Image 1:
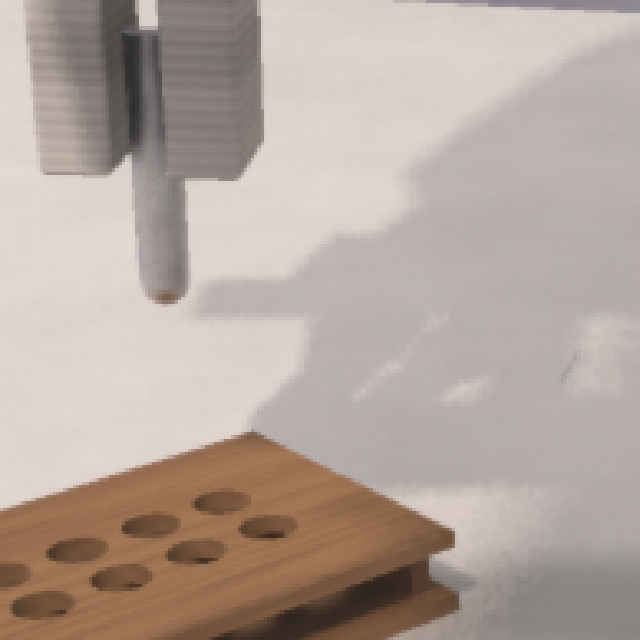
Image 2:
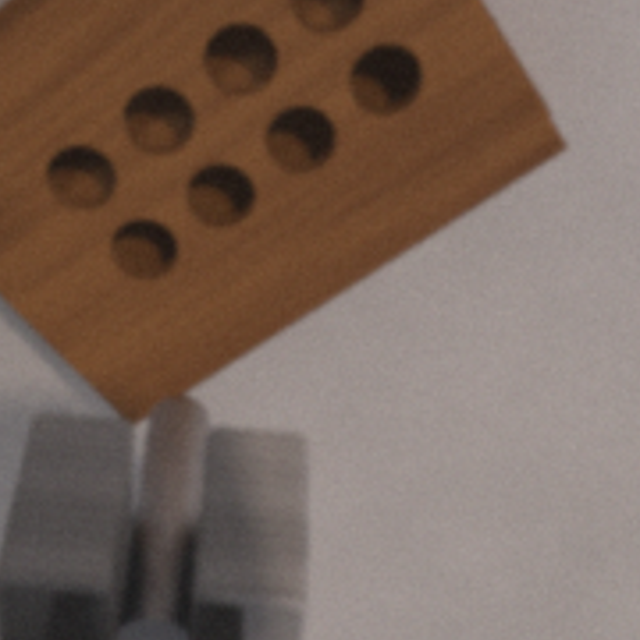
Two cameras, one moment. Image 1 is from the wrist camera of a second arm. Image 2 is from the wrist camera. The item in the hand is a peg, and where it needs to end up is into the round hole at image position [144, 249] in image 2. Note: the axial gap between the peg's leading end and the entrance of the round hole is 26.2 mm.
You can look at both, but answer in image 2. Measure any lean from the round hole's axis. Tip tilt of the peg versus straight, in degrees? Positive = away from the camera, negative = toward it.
-4°
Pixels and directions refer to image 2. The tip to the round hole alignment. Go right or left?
left
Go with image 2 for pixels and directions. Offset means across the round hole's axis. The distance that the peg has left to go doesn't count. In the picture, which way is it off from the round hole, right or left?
right
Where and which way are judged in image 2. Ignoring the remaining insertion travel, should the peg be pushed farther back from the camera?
No.
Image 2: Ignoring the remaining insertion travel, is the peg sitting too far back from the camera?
Yes.
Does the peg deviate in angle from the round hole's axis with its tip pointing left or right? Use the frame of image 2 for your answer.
right
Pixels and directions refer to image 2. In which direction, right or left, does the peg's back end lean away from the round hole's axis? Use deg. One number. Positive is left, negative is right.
3
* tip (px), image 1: [166, 303]
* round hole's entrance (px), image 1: [222, 502]
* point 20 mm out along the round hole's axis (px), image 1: [204, 359]
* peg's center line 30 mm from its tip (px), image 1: [151, 58]
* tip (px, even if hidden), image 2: [181, 407]
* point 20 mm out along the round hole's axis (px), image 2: [137, 340]
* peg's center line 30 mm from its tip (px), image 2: [156, 617]
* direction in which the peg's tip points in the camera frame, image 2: [0.04, -0.70, 0.72]
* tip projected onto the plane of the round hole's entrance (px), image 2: [184, 282]
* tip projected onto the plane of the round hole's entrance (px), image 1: [190, 490]
